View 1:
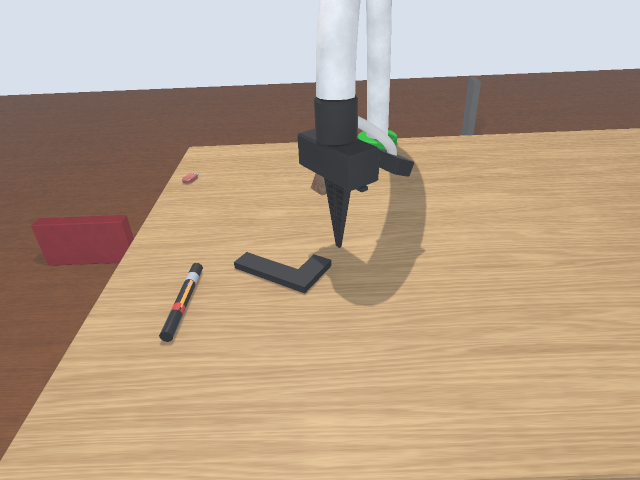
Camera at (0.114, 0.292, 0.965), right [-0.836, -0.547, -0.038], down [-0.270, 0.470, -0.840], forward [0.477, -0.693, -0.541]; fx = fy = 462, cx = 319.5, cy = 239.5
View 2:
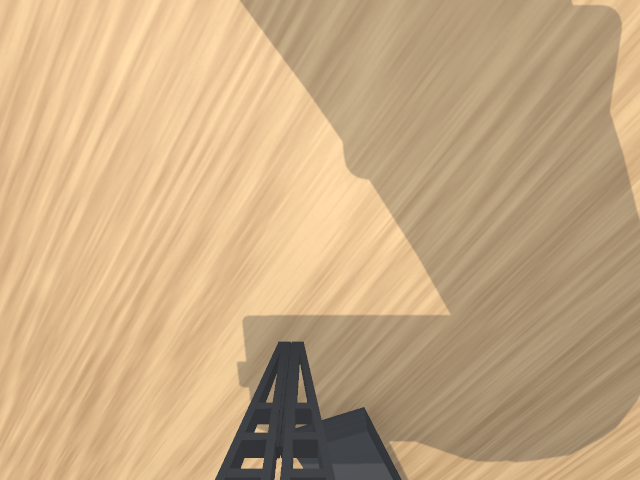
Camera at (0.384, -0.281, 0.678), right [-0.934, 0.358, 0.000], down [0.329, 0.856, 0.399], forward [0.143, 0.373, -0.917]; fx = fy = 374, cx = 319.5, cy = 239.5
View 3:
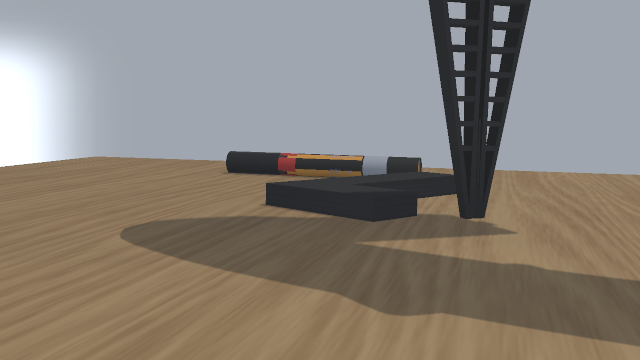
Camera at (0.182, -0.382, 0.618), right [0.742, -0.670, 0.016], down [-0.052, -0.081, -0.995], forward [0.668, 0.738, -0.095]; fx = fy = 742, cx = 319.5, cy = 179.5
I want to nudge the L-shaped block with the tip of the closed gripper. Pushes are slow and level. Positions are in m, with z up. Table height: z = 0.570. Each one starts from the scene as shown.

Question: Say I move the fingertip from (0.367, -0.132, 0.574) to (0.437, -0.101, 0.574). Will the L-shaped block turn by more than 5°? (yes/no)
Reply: yes

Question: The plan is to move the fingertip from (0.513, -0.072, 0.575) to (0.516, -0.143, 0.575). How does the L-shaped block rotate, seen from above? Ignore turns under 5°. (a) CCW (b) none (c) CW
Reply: c

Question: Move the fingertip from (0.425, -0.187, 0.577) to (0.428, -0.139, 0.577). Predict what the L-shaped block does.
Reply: It slides, and turns clockwise by about 10° (seen from above).

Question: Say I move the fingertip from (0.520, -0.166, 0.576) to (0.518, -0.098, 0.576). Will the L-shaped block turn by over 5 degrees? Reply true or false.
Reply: true

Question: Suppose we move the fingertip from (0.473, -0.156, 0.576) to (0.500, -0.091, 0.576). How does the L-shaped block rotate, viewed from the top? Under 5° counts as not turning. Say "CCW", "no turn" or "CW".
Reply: CCW

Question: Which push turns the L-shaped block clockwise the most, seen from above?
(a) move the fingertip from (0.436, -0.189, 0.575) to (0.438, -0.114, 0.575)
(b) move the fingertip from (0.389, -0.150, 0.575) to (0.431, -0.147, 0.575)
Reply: (a)

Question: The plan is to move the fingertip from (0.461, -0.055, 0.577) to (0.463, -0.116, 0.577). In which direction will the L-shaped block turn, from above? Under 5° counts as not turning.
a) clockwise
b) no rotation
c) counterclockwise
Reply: a

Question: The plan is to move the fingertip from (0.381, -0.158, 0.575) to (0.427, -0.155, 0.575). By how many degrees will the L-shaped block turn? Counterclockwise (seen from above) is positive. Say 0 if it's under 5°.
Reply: 11
